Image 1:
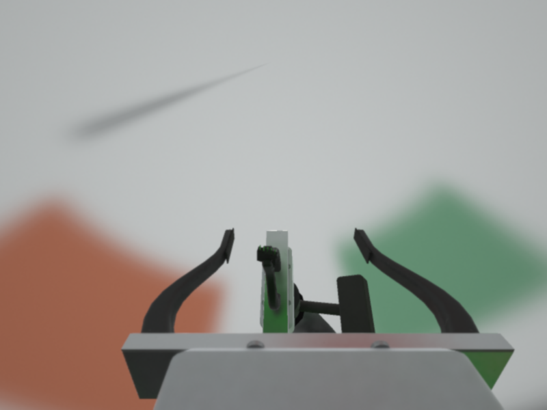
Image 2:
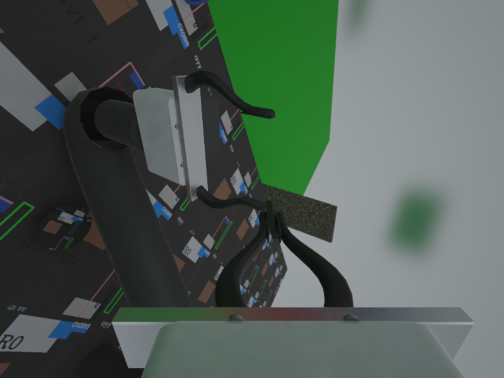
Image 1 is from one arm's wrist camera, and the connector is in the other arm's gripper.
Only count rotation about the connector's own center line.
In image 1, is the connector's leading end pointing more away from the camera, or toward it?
toward
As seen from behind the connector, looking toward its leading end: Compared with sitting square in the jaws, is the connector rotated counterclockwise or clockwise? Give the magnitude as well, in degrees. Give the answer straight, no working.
counterclockwise, 16°
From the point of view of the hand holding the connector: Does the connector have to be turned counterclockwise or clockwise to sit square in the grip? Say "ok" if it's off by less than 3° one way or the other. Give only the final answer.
clockwise
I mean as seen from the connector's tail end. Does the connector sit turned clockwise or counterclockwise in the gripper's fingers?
counterclockwise
